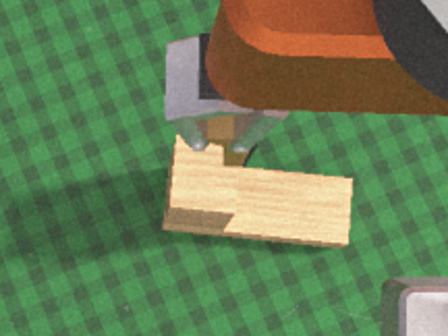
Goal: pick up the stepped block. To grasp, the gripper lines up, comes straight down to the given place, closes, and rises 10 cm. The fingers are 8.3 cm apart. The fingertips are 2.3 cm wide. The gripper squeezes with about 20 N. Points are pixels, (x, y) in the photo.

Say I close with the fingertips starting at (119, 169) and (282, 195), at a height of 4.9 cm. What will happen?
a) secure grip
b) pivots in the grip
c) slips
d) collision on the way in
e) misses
a
